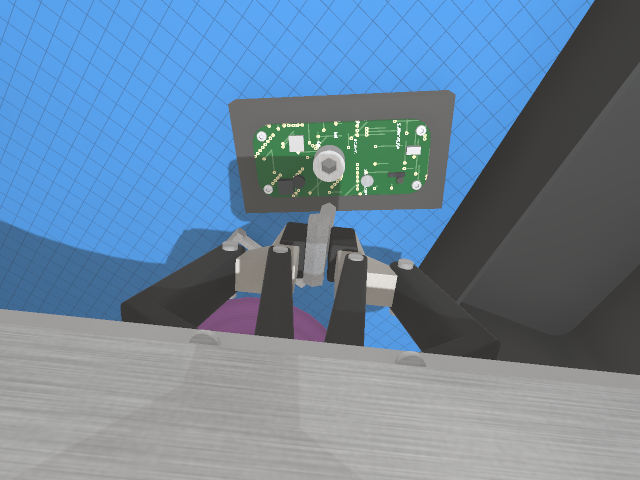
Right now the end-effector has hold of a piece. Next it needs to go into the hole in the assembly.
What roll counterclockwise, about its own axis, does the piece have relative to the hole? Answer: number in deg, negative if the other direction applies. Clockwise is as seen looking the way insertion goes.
-8.0

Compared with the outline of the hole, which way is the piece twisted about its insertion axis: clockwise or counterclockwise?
It's twisted clockwise.

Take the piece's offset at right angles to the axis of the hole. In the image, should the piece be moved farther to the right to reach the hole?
No

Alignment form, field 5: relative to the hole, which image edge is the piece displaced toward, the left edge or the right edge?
Right edge

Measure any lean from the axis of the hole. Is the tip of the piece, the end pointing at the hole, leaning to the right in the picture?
Yes

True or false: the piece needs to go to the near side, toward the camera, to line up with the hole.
True

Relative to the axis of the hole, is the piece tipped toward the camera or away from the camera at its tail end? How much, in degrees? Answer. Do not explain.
toward, 3.4°
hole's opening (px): [328, 166]
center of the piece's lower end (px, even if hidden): [328, 209]
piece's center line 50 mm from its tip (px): [316, 262]
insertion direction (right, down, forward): [0.05, -0.50, 0.87]
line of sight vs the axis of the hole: 18.9°
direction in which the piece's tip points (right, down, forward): [0.11, -0.44, 0.89]
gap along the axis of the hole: 26.3 mm
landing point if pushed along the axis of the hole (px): [330, 188]
